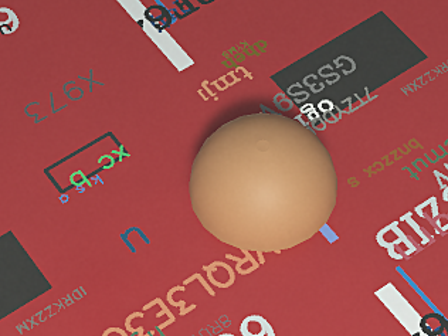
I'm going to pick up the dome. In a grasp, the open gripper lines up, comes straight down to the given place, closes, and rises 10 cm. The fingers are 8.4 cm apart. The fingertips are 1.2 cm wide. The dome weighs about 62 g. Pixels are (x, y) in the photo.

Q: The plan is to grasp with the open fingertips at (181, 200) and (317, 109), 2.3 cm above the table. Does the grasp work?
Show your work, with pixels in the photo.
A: Way in: clear.
The fingers overlap it by 1.3 cm from their tips.
They meet a corner or a slope.
That's too steep for friction to hold.
Answer: No.
